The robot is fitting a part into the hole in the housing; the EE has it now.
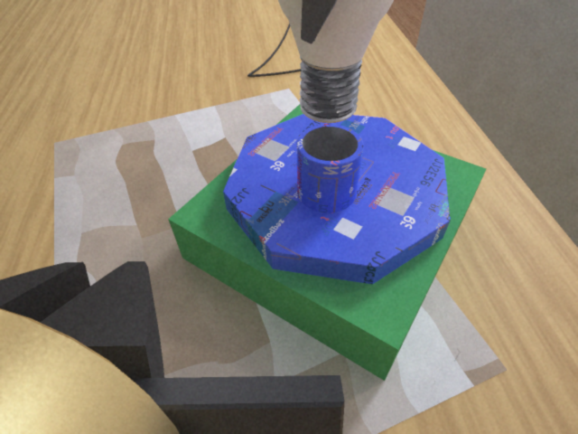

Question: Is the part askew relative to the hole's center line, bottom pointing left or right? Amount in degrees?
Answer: 0 degrees
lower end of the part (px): (328, 107)
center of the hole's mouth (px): (330, 142)
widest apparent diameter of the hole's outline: 56 px
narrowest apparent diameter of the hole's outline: 34 px
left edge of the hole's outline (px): (302, 141)
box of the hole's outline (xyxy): [302, 126, 358, 161]
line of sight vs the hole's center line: 52 degrees
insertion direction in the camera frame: [0.02, 0.68, 0.73]
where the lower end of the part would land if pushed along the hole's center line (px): (325, 141)
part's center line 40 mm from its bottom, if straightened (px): (333, 16)
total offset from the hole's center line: 2.1 mm
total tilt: 0 degrees
